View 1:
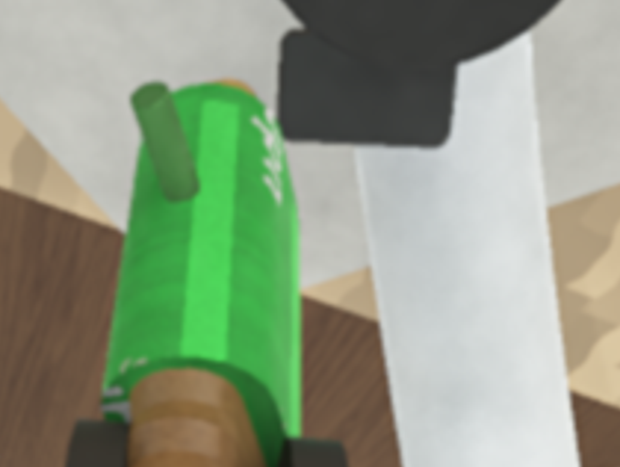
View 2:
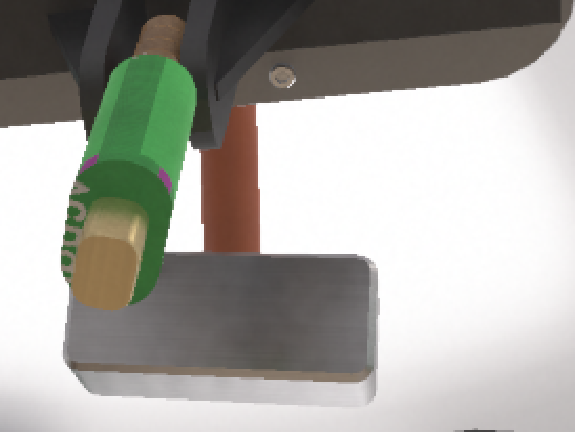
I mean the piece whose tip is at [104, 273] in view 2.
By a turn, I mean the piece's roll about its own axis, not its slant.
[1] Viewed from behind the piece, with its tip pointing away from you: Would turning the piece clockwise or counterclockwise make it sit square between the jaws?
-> clockwise
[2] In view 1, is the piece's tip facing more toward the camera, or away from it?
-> away
